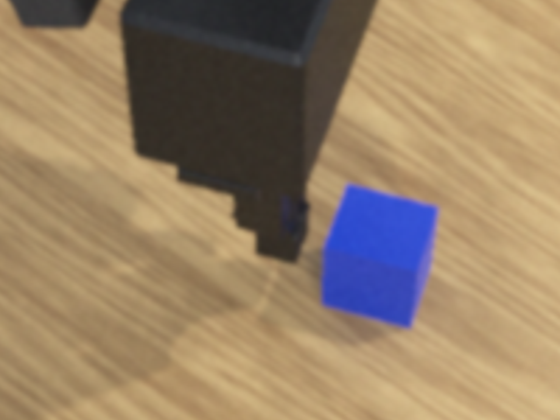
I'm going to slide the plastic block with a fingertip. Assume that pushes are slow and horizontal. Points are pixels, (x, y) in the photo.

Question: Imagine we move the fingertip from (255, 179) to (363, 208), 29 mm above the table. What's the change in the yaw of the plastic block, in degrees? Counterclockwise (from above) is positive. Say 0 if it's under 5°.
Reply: -12
